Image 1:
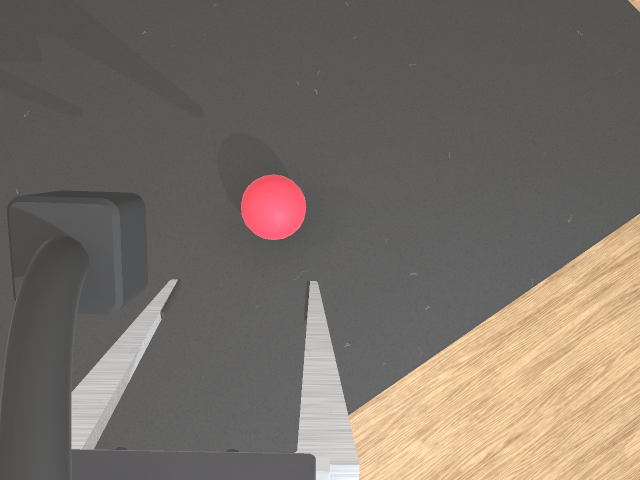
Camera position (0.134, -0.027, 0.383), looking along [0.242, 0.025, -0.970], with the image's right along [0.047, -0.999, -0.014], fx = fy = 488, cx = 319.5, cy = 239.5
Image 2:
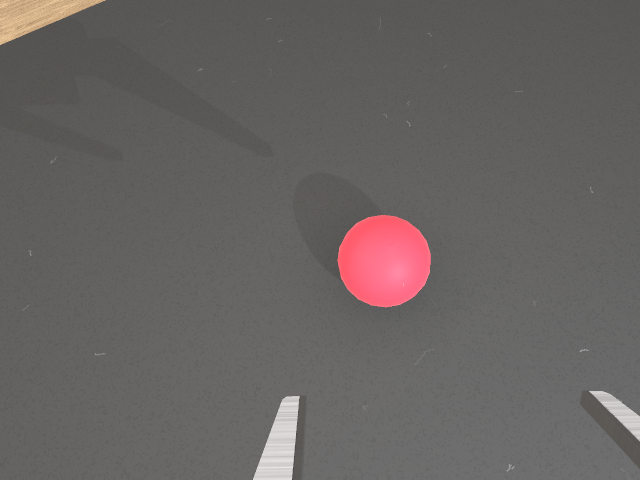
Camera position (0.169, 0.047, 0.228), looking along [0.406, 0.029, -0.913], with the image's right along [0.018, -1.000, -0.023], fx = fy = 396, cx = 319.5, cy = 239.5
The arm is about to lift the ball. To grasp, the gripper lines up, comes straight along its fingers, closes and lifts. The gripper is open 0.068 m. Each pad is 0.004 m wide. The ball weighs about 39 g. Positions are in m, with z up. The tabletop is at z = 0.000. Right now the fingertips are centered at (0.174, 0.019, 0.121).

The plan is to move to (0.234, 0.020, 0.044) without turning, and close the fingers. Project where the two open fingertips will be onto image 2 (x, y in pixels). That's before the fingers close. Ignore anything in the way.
(318, 275) and (457, 272)

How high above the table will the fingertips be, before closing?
0.044 m

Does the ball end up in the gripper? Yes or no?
No
